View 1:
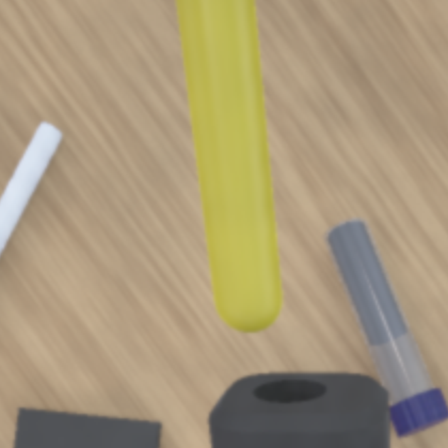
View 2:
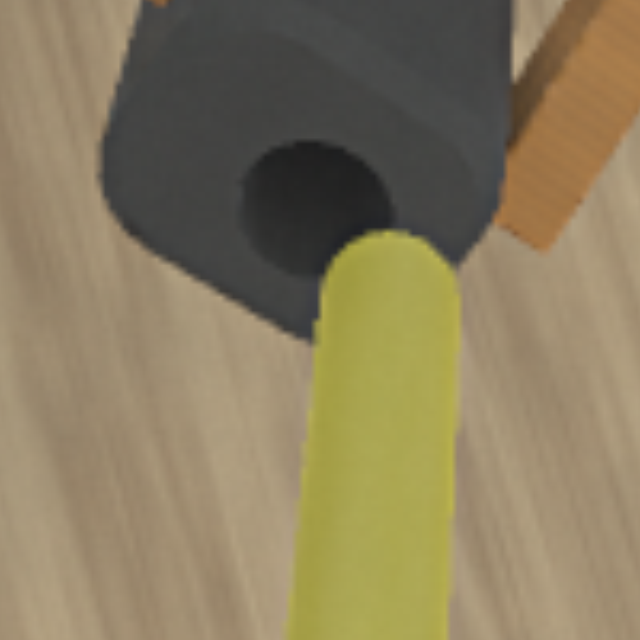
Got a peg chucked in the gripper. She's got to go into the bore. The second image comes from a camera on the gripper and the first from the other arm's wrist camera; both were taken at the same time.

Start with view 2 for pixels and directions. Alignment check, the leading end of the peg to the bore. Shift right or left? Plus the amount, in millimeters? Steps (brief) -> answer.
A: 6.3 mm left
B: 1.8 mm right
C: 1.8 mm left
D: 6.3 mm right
Leading end at [393, 266], bore at [315, 212]
Gap along the axis ≈ 11.3 mm
Pushed straight in, it lands at [402, 187]
Its miss has a component of 83.6 px right
Scale that way ≈ 13.17 px/mm
Offset = 83.6 / 13.17 = 6.3 mm
Final answer: A
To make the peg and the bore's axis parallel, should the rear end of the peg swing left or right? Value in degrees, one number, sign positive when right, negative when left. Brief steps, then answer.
Leading end at [393, 266]
30 mm back along its center line: [375, 515]
If it were straight, that would be at [365, 510]
The difference has a component of 10.8 px right
At about 15.36 px/mm, that's 10.8 / 15.36 = 0.7 mm
Its rear end leans asin(0.7 / 30) = 1° that way, so its leading end points left
Final answer: -1
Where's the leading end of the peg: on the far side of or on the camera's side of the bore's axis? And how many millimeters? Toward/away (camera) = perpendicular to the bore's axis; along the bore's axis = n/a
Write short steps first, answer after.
View 2: leading end at [393, 266], bore at [315, 212]
View 1: leading end at [252, 331], bore at [290, 390]
Let g be the gap along the axis, d the offset away from view 2's camera, and s the offset to the right in view 2
s ≈ 6.3 mm
In view 2 it looks 2.7 mm out along the axis: 0.51 g + 0.86 d - 0.02 s = 2.7
In view 1 it looks 9.2 mm out along the axis: 0.95 g + 0.3 d - 0.09 s = 9.2
Solving: g = 11.4 mm, d = -3.5 mm
Final answer: camera's side, 3.5 mm
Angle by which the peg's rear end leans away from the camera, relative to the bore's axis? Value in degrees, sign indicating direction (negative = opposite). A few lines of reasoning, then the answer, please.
Leading end at [393, 266]
30 mm back along its center line: [375, 515]
If it were straight, that would be at [365, 510]
The difference has a component of 3.6 px away from the camera
At about 12.26 px/mm, that's 3.6 / 12.26 = 0.3 mm
Its rear end leans asin(0.3 / 30) = 1° that way, so its leading end points towards the camera
Final answer: 1
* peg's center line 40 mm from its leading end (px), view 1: [219, 33]
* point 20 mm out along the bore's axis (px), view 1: [281, 265]
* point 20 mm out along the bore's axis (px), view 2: [292, 356]
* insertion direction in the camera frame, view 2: [-0.02, -0.70, 0.71]
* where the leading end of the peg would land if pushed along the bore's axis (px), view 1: [258, 402]
